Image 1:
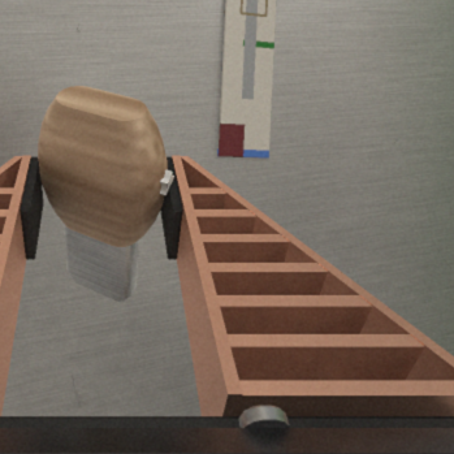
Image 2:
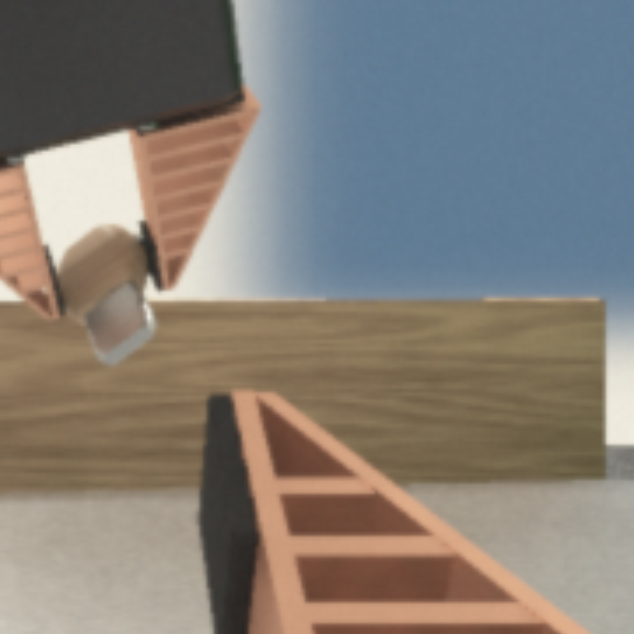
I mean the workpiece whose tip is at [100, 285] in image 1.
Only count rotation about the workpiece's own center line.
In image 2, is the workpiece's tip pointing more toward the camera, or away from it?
toward
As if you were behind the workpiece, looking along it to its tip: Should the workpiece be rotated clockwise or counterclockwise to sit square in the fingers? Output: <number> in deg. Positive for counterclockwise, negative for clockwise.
27
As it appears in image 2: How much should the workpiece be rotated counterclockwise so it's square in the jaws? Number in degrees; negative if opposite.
-27
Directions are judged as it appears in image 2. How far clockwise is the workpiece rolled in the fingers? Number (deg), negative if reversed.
-27
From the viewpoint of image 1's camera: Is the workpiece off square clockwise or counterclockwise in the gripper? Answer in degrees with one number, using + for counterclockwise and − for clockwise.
-27
